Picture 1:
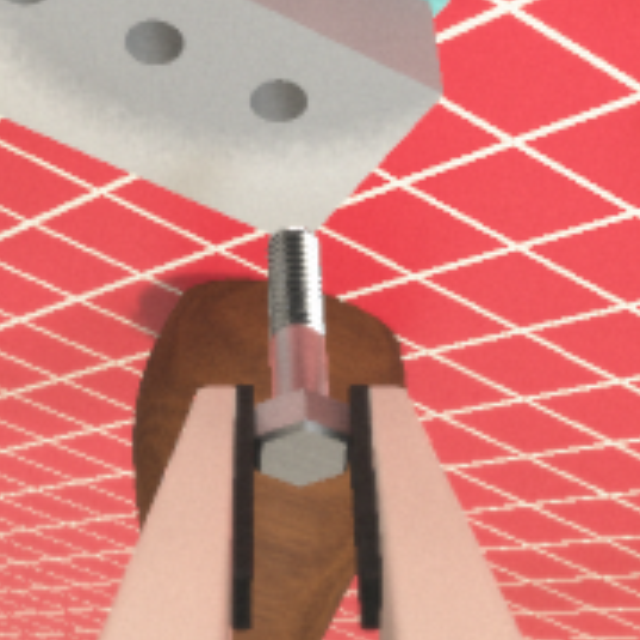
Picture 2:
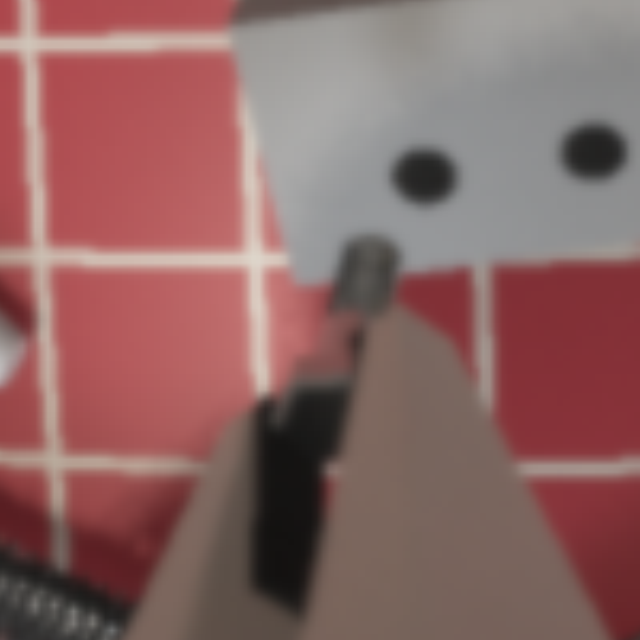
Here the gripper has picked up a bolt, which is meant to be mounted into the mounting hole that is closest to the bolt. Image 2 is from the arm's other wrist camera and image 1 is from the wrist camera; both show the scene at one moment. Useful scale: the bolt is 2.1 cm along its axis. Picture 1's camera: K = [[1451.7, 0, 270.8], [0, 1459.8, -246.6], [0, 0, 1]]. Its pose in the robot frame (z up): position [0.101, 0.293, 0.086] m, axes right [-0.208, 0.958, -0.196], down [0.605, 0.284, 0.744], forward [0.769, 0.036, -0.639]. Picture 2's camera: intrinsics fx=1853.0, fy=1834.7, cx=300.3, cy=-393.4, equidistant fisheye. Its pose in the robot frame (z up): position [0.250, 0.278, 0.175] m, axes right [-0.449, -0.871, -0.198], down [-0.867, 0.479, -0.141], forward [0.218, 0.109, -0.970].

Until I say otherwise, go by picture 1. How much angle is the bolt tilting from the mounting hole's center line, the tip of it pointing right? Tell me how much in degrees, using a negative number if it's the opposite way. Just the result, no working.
-1
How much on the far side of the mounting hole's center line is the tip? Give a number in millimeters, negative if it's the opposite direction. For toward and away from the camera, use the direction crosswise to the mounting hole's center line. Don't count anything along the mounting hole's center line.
3.1
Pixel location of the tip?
(293, 242)
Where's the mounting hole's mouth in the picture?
(278, 101)
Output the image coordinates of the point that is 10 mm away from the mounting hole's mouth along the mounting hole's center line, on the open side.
(279, 176)
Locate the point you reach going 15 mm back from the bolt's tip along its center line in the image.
(299, 386)
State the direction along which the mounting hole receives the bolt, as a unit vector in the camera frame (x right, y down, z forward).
[0.00, -0.51, 0.86]
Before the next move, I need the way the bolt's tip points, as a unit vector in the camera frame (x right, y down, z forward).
[-0.03, -0.53, 0.85]
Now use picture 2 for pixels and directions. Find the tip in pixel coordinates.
(372, 257)
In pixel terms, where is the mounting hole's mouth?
(424, 177)
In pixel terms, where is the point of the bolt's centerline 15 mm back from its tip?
(345, 369)
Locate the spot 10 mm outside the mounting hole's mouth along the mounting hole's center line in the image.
(416, 238)
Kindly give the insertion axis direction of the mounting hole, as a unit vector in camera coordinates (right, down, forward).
[0.13, -0.23, 0.97]
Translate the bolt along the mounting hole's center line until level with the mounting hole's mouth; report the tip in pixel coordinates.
(388, 162)
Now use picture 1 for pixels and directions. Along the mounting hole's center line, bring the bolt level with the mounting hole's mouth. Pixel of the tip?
(291, 123)
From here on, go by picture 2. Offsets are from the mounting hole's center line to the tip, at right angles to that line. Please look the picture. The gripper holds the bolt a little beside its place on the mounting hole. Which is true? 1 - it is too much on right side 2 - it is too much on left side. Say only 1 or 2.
2
